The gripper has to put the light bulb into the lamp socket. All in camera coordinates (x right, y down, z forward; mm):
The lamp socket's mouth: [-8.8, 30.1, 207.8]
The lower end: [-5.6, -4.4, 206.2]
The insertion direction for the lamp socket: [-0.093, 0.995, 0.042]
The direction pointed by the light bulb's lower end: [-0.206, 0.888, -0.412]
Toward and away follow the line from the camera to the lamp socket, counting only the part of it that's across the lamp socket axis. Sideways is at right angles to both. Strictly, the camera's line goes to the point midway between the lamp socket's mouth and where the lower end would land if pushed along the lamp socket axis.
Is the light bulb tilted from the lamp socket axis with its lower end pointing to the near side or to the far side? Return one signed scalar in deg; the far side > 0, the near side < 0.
-27

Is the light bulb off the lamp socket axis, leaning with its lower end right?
no

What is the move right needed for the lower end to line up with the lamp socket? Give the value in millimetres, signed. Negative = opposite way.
0
